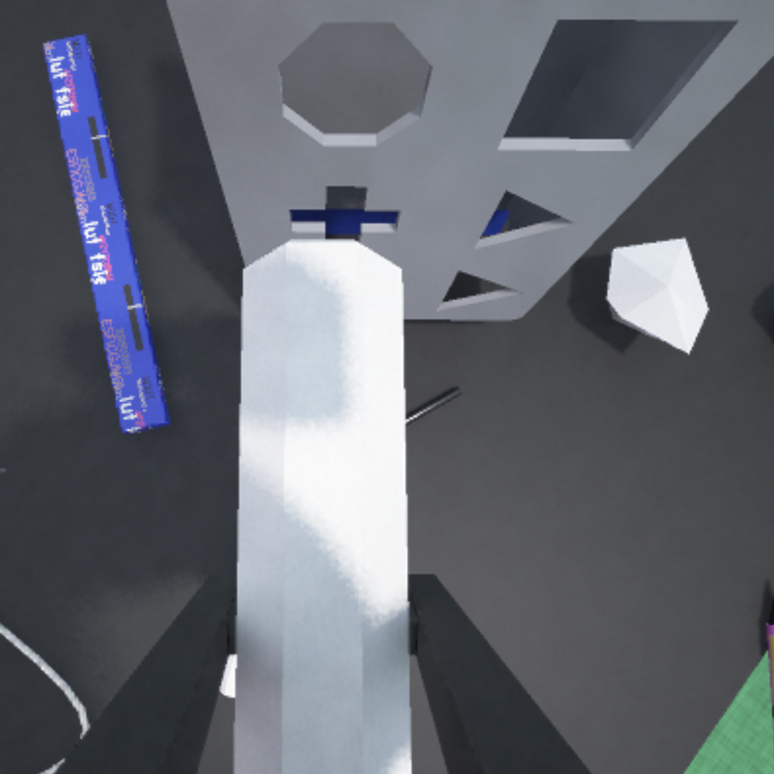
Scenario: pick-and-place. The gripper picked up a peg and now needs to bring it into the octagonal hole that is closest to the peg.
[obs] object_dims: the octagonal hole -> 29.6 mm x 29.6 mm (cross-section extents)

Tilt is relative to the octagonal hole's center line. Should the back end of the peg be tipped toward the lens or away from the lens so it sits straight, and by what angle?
Away from the lens, 2°
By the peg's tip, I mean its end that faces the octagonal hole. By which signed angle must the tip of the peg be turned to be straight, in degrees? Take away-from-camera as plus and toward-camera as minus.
-2°
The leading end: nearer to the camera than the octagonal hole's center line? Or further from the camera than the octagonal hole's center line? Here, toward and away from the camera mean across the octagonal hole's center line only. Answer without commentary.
Nearer
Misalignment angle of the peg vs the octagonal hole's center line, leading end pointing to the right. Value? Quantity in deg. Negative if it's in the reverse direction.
-1
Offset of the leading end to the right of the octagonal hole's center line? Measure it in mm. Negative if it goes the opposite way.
-5.9
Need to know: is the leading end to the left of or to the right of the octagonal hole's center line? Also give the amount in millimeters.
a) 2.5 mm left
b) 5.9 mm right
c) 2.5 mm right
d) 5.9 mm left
d
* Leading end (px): (322, 279)
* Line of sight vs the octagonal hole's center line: 48 deg
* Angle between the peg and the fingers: 69 deg
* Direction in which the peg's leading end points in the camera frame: [0.00, -0.99, 0.11]
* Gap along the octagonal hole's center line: 40.9 mm
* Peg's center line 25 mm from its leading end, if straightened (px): (321, 408)
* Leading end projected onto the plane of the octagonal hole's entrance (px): (324, 80)
